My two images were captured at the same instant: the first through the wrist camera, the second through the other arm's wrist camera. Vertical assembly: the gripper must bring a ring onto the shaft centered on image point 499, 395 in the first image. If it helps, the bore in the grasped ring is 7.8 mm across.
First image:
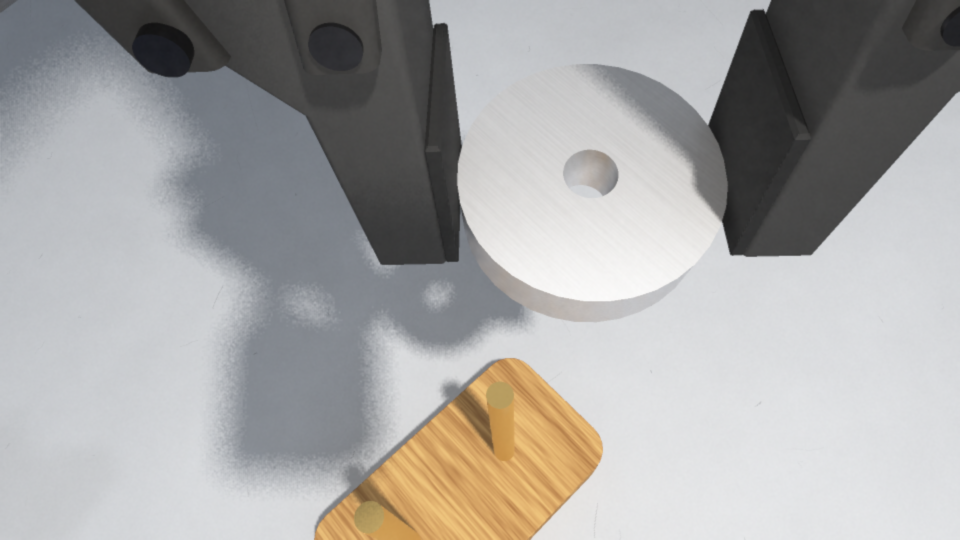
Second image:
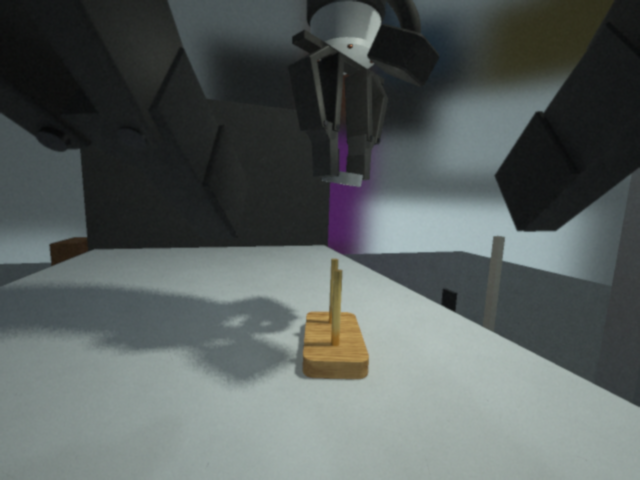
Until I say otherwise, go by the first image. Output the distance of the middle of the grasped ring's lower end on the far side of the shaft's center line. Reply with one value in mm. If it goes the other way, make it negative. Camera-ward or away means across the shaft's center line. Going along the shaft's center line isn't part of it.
9.1
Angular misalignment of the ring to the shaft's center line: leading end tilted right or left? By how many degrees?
2 deg left
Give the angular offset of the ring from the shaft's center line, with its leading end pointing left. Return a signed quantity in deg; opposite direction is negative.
2
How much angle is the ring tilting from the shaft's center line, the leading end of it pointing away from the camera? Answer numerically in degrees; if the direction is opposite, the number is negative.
9
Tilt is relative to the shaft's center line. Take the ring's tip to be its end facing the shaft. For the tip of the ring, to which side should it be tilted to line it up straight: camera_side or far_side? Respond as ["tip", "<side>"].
["tip", "camera_side"]
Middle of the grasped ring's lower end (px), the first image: [581, 207]
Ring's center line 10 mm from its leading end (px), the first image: [590, 175]
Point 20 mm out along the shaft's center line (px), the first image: [497, 368]
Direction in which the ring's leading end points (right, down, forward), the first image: [0.04, 0.35, 0.94]
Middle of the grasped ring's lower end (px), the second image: [341, 183]
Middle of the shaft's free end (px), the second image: [334, 259]
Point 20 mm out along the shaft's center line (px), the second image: [335, 238]
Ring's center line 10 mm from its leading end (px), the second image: [342, 172]
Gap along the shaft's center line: 71.5 mm
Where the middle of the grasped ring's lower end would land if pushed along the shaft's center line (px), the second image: [338, 256]
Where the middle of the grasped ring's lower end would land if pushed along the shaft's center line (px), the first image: [556, 364]
